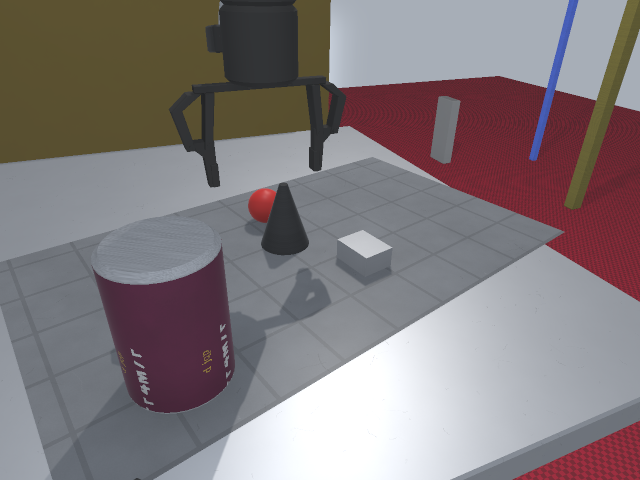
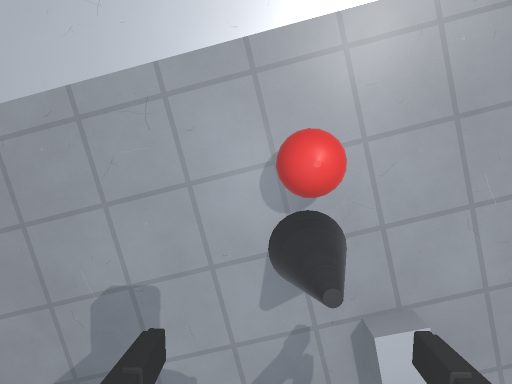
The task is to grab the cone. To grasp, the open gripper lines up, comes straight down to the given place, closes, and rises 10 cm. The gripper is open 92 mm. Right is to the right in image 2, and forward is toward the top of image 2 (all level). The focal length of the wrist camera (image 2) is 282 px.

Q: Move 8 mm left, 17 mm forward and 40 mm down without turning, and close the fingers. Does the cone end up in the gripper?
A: Yes
